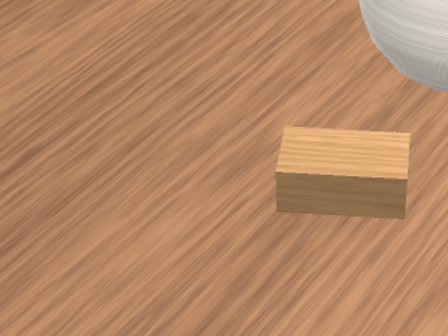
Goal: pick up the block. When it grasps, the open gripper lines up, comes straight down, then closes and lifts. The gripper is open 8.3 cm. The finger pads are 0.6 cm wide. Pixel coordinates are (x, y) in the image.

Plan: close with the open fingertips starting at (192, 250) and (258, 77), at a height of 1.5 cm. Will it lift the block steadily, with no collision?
No.
